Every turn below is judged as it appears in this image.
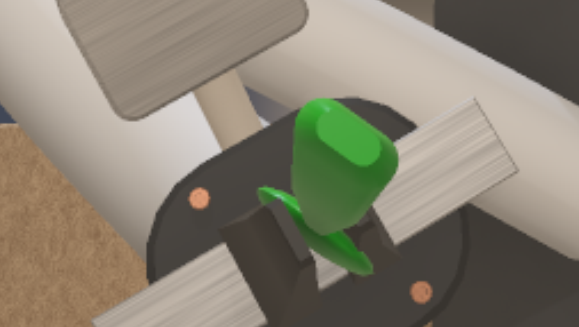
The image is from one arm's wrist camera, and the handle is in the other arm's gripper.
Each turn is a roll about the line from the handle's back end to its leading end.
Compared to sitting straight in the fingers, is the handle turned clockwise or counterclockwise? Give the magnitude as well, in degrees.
25° counterclockwise
